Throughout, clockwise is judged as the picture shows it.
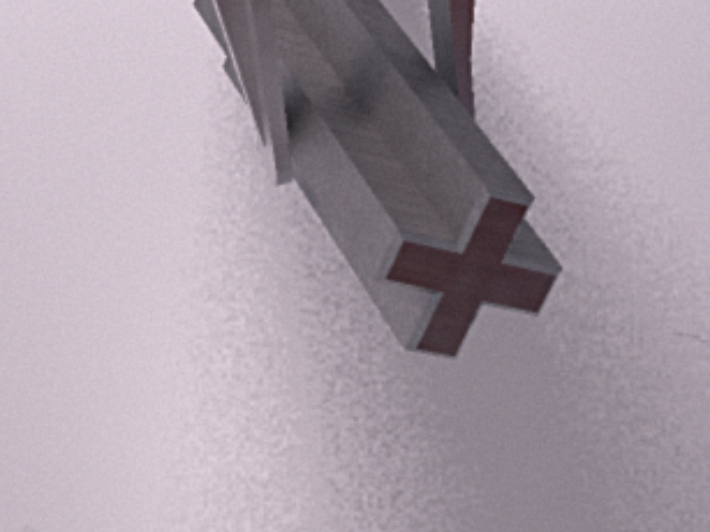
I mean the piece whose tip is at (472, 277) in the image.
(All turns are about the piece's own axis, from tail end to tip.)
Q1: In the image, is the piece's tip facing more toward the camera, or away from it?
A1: Toward
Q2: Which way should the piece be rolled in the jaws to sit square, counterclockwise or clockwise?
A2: Counterclockwise
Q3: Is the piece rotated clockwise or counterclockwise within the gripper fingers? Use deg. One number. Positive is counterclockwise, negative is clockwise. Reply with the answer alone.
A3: -31
